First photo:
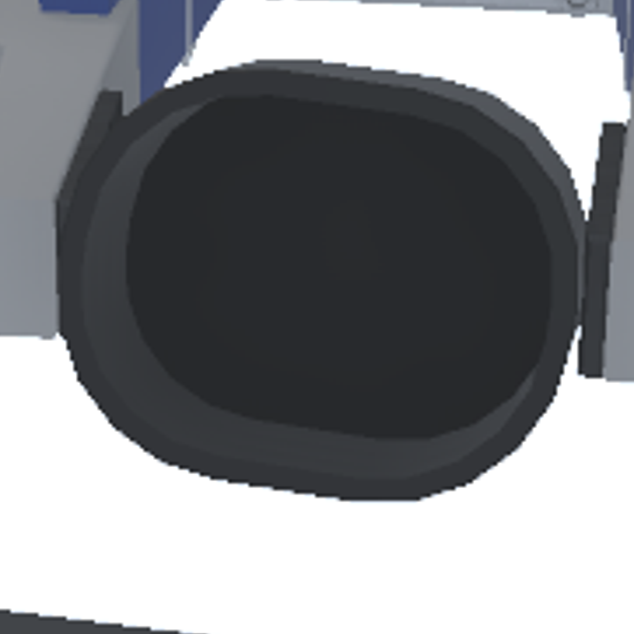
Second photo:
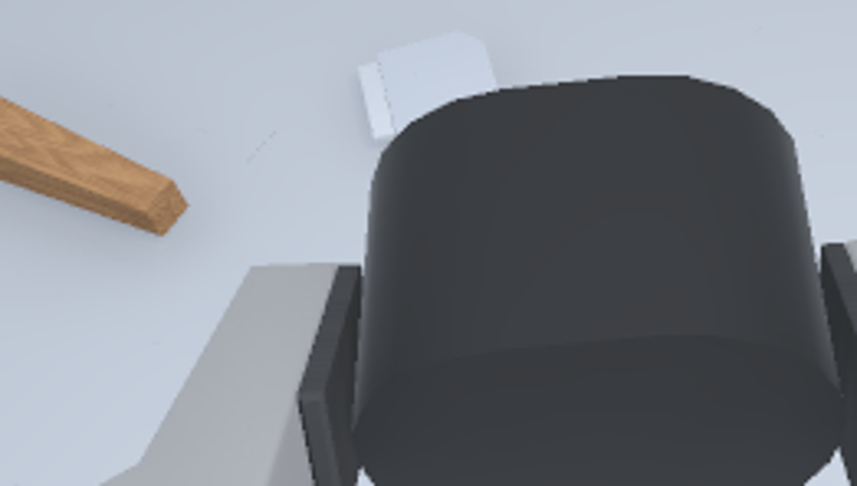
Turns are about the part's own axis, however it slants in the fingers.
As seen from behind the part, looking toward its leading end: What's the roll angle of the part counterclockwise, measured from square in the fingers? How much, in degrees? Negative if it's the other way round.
+4

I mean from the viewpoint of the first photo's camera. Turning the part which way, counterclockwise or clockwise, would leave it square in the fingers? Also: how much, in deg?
4 deg counterclockwise

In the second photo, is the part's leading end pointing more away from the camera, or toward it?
Away

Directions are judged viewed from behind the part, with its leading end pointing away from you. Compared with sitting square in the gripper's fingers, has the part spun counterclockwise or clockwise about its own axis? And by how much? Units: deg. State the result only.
4 deg counterclockwise
